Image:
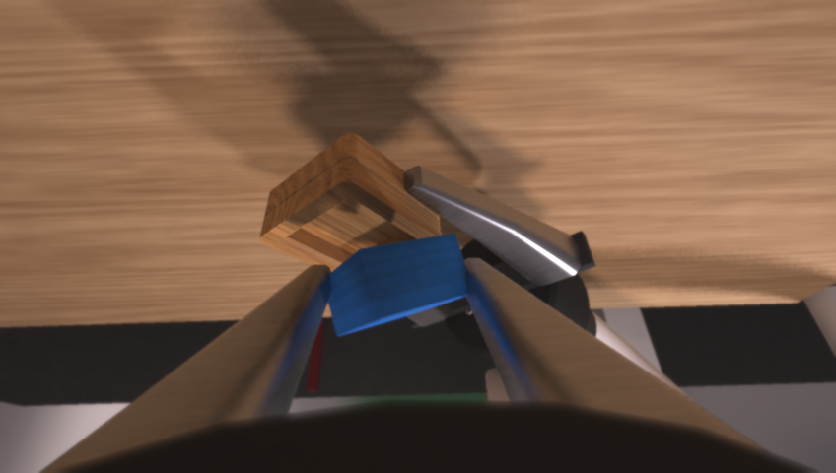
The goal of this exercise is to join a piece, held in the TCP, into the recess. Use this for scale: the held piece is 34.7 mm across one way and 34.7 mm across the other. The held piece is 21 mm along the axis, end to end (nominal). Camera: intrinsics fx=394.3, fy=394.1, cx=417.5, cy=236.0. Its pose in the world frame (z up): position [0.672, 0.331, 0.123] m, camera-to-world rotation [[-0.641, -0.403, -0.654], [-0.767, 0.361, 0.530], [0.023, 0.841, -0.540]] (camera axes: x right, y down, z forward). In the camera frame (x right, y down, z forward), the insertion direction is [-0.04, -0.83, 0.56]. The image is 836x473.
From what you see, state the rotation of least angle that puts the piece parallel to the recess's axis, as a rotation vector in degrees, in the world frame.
[2, 26, 1]
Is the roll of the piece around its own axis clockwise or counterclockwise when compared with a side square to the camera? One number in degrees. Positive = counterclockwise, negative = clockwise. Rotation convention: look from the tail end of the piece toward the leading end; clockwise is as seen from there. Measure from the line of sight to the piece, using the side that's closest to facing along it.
-29
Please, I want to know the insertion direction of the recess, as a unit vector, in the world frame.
[0.00, 0.03, -1.00]
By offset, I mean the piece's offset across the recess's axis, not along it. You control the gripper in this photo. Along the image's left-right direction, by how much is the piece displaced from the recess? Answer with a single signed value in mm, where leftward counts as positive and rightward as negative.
-12 mm
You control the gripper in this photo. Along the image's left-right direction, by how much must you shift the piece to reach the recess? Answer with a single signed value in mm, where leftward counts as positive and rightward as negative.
+12 mm
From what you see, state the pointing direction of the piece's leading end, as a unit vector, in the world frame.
[0.43, -0.01, -0.90]
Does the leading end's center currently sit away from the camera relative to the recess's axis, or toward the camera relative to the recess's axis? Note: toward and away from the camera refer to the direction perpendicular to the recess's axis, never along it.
toward
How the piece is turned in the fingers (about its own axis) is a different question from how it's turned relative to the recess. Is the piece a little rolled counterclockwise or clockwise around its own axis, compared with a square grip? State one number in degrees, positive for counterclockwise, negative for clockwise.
-28
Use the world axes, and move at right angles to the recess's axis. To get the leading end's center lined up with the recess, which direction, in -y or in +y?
+y
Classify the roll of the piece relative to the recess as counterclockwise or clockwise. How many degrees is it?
counterclockwise, 23°
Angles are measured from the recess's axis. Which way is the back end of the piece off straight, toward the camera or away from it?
Away from the camera, by 19°.
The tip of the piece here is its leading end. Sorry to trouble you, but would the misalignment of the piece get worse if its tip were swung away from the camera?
No
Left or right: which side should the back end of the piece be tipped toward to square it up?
Left
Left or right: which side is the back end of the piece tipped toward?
Right
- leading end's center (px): [386, 256]
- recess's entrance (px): [352, 242]
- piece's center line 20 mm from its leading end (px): [403, 314]
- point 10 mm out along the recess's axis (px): [350, 264]
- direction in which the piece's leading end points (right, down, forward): [-0.29, -0.93, 0.20]
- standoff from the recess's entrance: 16 mm
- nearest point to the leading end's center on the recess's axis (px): [350, 278]
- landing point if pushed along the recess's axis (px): [386, 217]
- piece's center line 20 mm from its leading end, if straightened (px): [386, 311]
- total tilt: 26°
